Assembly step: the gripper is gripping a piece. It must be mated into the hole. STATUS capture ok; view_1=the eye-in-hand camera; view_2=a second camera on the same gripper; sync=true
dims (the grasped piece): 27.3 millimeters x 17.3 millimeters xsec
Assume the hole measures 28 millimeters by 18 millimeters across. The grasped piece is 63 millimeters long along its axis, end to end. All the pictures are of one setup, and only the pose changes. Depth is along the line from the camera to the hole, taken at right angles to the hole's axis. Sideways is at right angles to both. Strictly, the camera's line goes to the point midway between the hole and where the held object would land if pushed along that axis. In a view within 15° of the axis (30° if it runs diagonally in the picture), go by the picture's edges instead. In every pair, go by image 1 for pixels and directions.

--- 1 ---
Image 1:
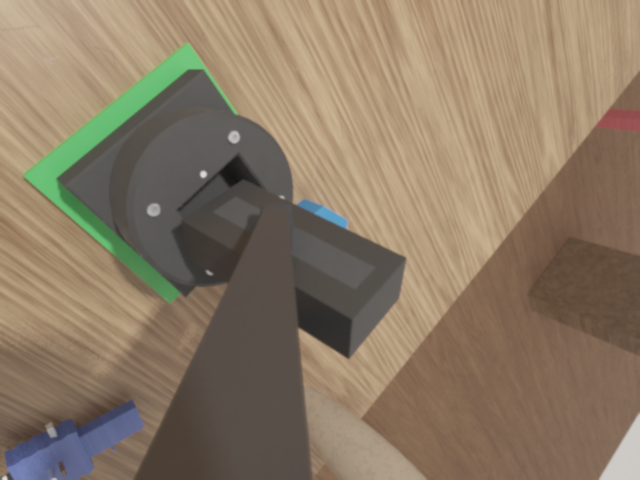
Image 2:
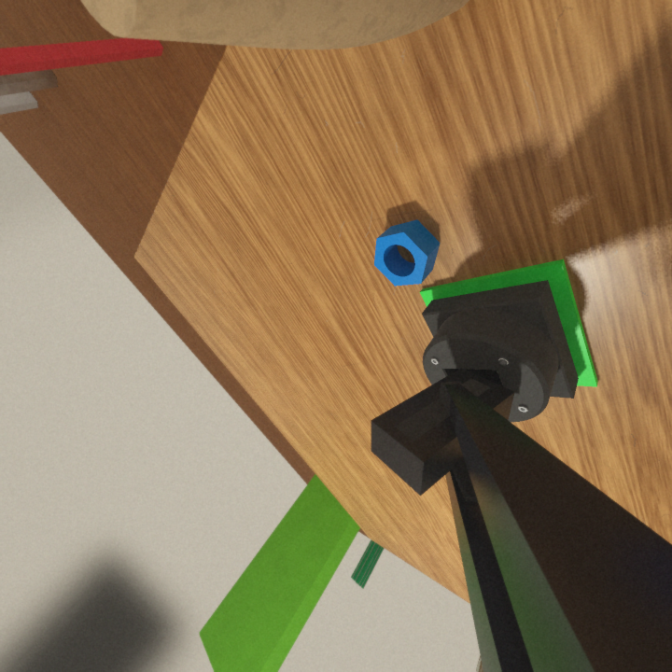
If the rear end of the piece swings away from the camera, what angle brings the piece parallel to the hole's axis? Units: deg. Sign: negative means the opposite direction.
-23

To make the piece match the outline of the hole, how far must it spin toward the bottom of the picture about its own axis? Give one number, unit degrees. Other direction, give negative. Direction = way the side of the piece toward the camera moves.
20

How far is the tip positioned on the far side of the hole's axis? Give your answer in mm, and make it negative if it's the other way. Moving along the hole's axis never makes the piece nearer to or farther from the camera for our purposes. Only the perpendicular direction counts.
-2.7

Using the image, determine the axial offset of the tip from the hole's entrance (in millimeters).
6.7 mm

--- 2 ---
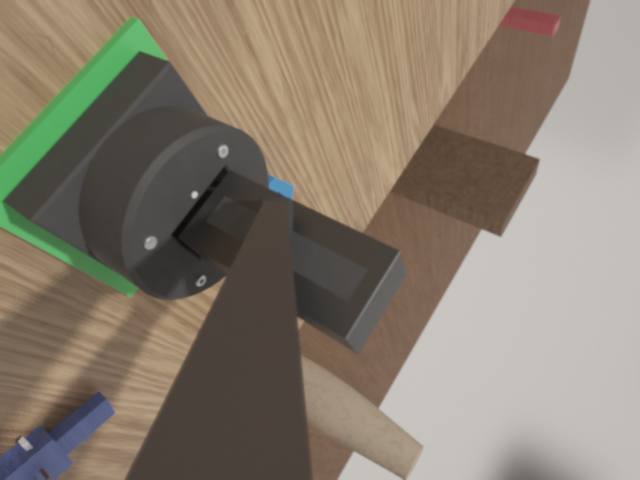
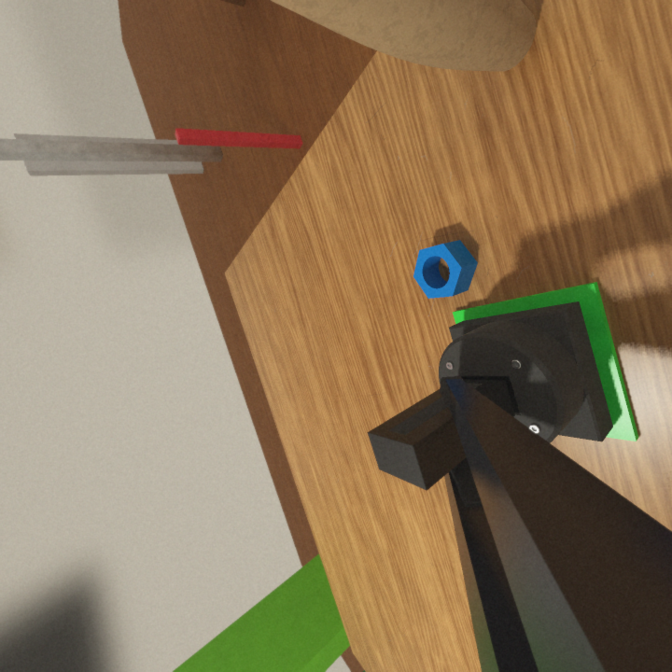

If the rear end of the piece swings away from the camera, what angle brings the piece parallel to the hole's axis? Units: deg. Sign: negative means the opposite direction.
0

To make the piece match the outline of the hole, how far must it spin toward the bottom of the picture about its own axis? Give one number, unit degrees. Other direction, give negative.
0

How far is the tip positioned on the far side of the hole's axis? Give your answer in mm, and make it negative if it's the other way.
-0.1

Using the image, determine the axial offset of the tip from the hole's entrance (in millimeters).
2.0 mm
